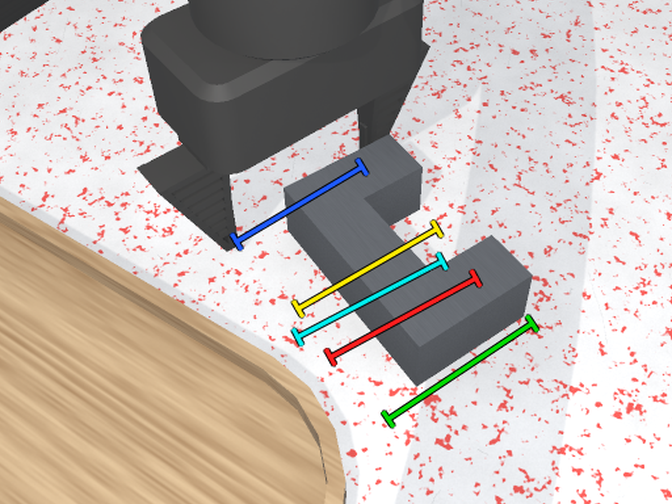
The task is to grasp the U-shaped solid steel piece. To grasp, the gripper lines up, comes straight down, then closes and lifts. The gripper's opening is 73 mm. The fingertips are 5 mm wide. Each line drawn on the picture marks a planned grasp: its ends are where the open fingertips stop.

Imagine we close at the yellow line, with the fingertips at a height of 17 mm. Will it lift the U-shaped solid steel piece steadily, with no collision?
Yes
